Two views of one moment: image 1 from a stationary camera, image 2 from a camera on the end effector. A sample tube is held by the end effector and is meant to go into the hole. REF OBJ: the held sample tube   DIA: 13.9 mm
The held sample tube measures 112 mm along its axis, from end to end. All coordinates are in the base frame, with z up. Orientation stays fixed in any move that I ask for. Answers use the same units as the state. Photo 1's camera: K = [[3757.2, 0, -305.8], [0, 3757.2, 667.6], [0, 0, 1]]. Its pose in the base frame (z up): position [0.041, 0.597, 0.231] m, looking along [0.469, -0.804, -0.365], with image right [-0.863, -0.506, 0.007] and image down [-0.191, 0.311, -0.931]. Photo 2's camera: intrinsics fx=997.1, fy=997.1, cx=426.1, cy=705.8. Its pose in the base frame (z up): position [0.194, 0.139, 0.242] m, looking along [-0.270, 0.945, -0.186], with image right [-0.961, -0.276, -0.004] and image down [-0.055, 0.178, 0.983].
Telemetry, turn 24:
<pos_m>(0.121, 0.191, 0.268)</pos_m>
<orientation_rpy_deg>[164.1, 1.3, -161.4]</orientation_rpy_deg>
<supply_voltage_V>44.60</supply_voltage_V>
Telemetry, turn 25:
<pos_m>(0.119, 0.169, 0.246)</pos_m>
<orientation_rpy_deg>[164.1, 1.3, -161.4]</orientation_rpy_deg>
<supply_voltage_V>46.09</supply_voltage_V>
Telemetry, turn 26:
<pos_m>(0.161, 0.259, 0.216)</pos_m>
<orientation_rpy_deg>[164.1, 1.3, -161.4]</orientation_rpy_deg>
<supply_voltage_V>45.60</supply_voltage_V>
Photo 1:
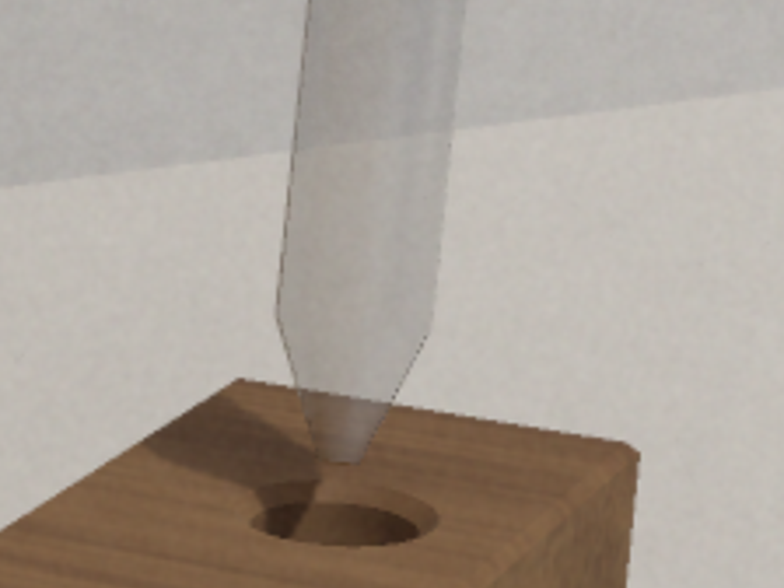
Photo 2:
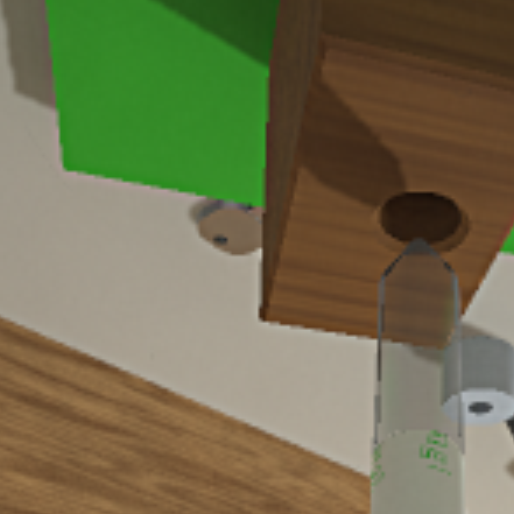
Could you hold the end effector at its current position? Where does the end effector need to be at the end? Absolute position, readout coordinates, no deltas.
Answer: (0.161, 0.259, 0.216)
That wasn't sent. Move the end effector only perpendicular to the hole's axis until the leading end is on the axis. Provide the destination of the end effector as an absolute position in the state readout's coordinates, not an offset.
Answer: (0.161, 0.259, 0.216)
